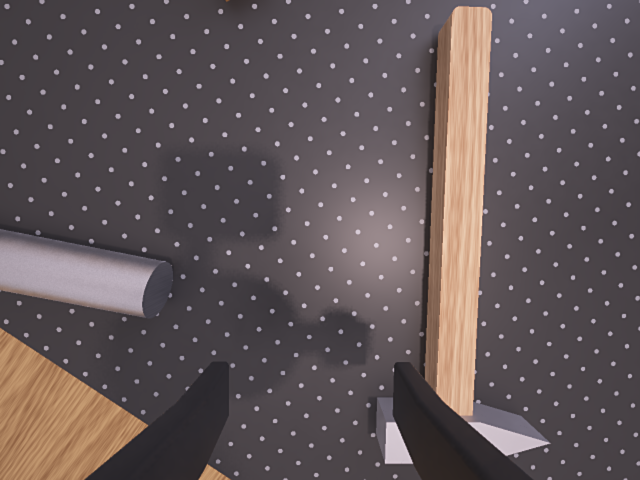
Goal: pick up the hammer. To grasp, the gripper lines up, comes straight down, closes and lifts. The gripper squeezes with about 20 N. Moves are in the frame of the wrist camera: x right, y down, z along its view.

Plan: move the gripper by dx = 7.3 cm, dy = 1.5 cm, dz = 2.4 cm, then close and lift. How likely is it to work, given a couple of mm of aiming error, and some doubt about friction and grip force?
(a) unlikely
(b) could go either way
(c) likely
a
